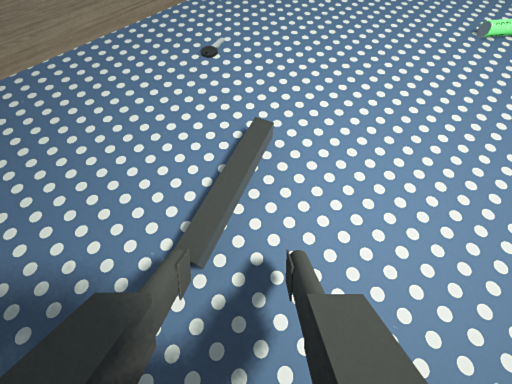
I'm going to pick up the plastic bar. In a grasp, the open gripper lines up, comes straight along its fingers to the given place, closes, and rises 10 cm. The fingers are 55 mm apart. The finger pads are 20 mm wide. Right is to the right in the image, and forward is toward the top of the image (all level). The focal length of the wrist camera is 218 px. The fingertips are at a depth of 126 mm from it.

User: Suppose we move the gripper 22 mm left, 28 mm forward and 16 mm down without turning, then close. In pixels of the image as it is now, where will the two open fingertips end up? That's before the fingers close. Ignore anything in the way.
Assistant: [170, 227] and [248, 228]

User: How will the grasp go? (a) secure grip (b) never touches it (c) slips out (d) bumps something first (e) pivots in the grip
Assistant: a

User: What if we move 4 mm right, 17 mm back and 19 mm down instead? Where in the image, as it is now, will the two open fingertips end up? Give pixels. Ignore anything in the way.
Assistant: [201, 298] and [290, 299]

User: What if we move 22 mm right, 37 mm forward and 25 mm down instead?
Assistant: [235, 220] and [307, 221]

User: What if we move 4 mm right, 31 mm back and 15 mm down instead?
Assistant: [195, 326] and [292, 327]

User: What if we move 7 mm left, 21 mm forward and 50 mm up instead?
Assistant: [150, 191] and [281, 192]
